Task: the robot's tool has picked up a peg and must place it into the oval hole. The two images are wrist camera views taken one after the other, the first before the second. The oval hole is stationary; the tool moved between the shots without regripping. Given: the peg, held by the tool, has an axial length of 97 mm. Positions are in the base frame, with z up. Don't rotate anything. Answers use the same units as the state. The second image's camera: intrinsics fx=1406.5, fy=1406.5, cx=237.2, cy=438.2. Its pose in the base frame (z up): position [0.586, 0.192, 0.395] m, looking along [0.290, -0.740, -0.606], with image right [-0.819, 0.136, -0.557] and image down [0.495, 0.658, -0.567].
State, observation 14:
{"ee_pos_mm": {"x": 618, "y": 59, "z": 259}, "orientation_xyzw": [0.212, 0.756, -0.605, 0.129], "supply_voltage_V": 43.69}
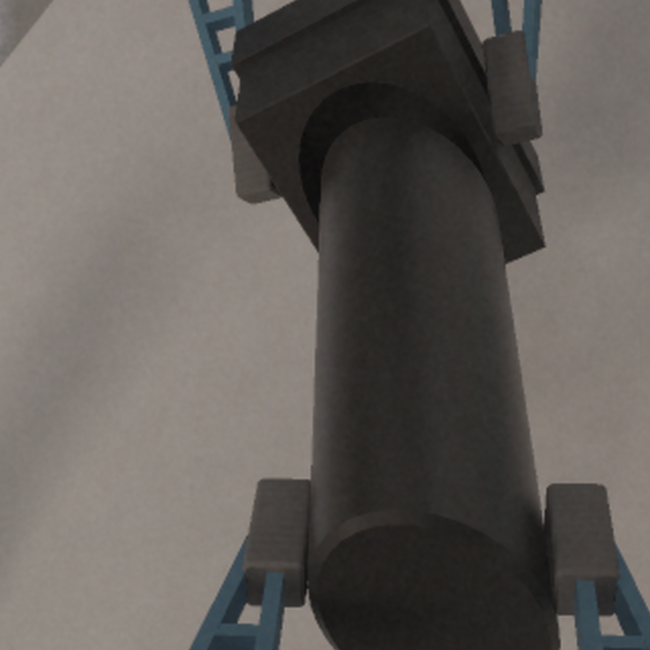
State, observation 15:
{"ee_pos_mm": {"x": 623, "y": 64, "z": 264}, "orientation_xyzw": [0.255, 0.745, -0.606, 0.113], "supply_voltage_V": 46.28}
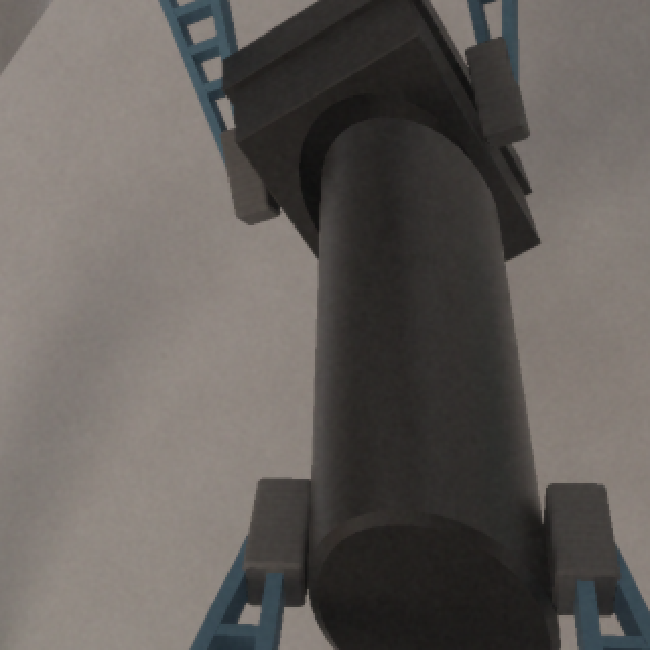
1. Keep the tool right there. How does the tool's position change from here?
{"x": 0, "y": 0, "z": 0}

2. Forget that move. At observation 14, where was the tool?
{"x": 618, "y": 59, "z": 259}
